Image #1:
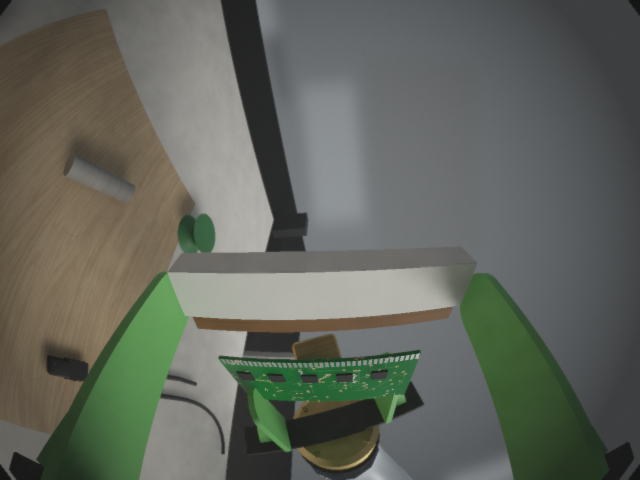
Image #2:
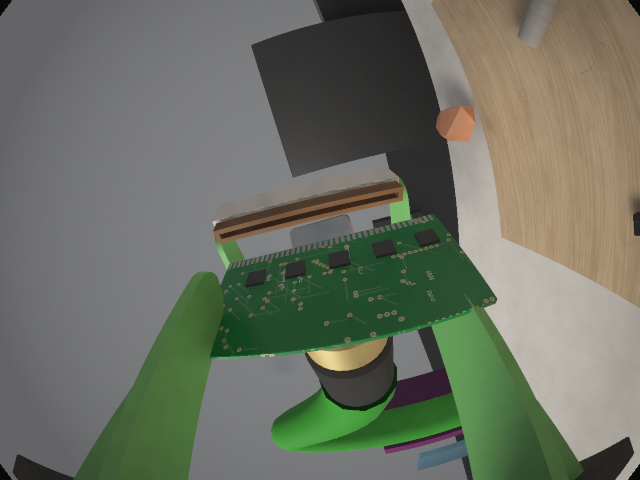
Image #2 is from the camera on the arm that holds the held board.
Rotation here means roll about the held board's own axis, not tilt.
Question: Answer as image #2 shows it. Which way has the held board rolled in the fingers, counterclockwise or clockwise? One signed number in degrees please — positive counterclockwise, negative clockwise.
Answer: 16
